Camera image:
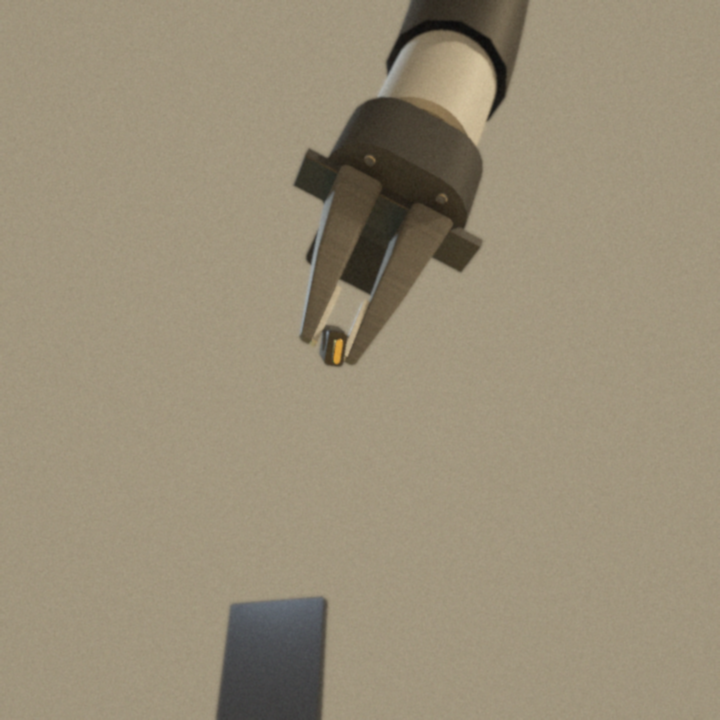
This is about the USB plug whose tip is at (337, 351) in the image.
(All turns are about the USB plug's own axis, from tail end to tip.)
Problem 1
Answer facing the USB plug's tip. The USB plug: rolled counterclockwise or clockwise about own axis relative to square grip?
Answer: counterclockwise
